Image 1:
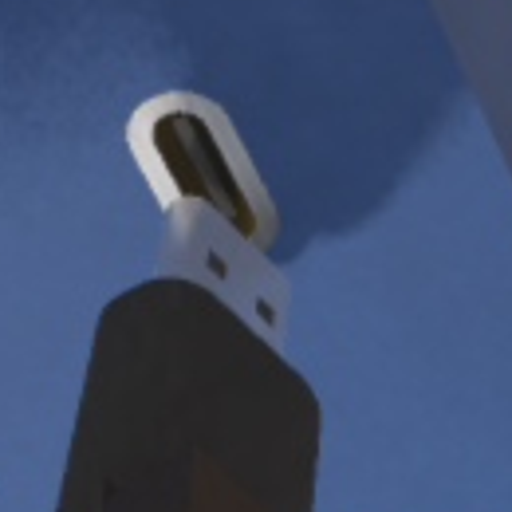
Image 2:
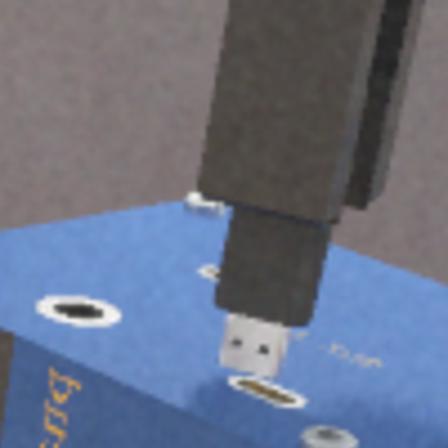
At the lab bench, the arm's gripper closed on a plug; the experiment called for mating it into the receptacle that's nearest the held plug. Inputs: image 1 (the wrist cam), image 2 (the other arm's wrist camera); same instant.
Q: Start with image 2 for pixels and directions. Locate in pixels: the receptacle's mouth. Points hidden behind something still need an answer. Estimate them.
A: (266, 391)
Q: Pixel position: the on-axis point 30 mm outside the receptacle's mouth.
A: (315, 147)
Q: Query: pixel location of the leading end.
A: (248, 371)
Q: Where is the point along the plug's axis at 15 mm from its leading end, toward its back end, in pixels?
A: (275, 250)
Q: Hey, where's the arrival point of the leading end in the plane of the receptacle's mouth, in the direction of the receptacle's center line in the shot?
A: (246, 383)
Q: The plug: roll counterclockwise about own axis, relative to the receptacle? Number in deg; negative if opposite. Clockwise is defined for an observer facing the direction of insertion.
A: 16
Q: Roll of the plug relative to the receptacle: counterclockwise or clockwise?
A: Counterclockwise
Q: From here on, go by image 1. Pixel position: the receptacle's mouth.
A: (204, 178)
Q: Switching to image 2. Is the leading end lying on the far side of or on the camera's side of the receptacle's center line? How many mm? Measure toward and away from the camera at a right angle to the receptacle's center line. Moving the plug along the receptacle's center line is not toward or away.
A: Far side, 2 mm
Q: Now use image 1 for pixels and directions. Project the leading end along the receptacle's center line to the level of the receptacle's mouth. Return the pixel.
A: (230, 225)
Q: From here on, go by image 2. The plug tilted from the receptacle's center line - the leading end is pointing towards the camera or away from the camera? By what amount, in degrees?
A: Towards, 7°
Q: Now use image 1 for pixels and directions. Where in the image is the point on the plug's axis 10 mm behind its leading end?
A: (203, 415)
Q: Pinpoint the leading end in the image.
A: (229, 246)
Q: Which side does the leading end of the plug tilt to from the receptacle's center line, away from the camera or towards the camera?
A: Towards
